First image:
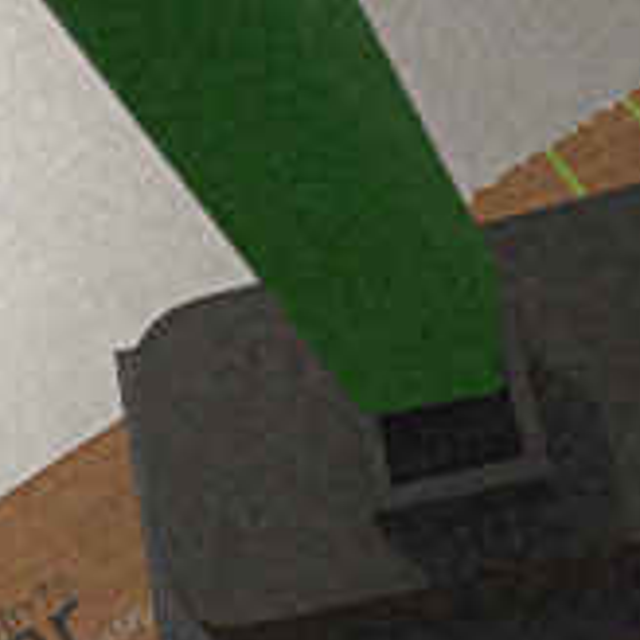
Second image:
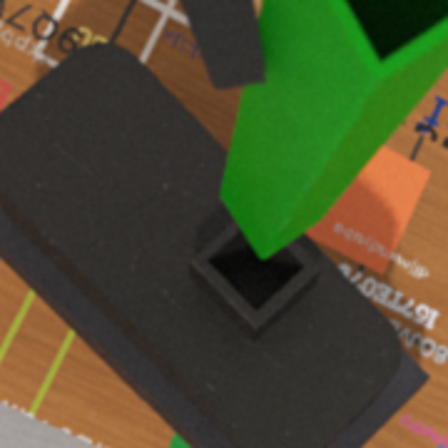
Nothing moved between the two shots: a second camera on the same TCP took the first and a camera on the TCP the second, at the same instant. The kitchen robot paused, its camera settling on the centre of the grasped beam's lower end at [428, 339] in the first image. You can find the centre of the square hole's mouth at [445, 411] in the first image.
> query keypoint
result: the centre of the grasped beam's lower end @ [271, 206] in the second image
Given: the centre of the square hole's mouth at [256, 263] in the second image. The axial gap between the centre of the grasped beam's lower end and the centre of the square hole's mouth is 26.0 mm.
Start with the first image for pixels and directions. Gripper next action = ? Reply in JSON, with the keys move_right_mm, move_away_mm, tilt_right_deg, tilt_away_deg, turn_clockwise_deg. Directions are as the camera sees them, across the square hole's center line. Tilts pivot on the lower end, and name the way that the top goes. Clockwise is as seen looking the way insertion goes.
{"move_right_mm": 0.0, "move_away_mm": 2.0, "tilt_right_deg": 11, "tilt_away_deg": -9, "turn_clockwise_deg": -9}
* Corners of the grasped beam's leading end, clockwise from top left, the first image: [359, 291], [499, 260], [502, 391], [358, 417]
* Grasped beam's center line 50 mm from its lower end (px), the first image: [231, 32]
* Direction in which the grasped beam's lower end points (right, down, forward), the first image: [0.47, 0.32, 0.83]
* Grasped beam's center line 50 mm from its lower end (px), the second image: [306, 136]
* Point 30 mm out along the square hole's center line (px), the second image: [265, 203]
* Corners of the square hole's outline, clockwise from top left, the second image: [206, 260], [256, 215], [305, 266], [256, 311]
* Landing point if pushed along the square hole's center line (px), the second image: [262, 258]
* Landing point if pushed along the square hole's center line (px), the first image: [448, 426]

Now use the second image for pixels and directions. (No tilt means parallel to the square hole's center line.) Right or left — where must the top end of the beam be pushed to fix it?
It must be pushed to the left.

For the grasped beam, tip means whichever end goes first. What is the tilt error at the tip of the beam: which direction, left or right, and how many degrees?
Left, 3.6°

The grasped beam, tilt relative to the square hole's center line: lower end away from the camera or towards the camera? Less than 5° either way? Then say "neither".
Away

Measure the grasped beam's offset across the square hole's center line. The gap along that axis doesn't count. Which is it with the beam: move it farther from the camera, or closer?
Move it closer to the camera, 1.6 mm.
